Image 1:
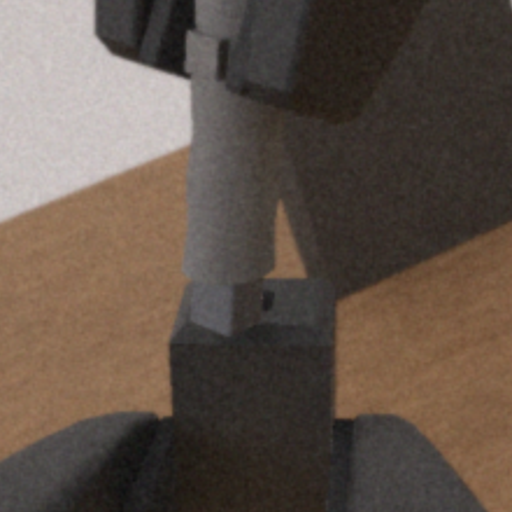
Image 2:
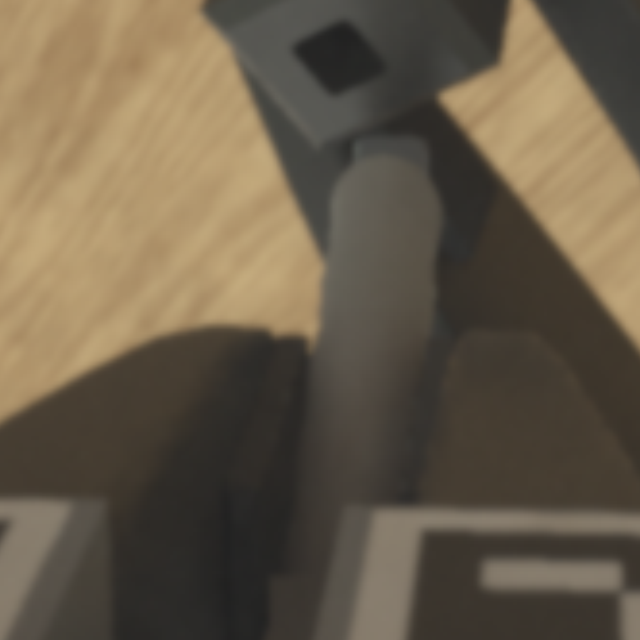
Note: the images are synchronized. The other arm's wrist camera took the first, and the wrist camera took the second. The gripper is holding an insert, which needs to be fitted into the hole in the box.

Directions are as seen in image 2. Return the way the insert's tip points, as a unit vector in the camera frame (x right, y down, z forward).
[0.02, -0.62, 0.78]
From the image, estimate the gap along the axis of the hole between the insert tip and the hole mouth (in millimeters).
1.5 mm
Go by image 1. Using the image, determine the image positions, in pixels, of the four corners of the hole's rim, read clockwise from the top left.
(224, 290), (275, 290), (271, 312), (218, 311)
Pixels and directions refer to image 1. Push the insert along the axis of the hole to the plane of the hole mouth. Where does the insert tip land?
(226, 337)
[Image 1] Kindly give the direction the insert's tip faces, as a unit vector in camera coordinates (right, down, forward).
[-0.10, 0.90, 0.43]
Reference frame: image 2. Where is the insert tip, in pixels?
(392, 164)
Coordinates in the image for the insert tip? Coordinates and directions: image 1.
(226, 321)
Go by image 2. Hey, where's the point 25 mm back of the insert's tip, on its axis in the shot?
(360, 444)
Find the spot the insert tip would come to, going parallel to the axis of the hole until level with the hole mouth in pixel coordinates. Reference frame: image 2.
(395, 149)
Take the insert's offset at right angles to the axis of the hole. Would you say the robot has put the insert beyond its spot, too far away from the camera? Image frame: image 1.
No
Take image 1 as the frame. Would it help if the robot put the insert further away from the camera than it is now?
Yes
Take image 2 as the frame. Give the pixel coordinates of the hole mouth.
(339, 58)
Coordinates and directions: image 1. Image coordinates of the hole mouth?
(247, 300)
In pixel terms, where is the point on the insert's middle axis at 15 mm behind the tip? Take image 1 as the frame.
(236, 148)
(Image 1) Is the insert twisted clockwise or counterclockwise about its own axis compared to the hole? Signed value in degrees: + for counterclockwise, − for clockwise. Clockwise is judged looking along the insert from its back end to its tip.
-34
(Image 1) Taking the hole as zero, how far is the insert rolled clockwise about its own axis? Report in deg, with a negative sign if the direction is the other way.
34
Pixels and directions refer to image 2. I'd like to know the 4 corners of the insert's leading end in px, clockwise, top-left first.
(355, 134), (426, 136), (428, 193), (358, 191)
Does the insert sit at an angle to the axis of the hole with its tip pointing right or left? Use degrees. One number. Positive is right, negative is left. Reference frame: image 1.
-5
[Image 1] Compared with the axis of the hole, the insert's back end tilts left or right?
Right
